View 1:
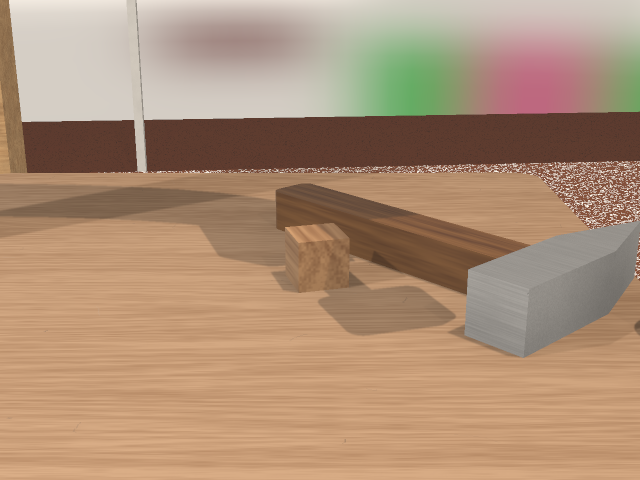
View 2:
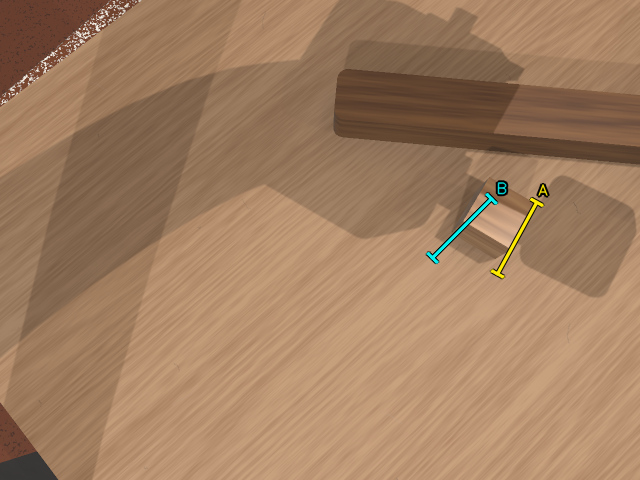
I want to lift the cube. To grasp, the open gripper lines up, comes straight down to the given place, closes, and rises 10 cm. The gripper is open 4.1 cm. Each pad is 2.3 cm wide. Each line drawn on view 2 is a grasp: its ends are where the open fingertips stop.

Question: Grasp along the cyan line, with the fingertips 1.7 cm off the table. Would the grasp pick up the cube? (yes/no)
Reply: no

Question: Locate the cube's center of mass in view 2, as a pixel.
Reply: (492, 219)
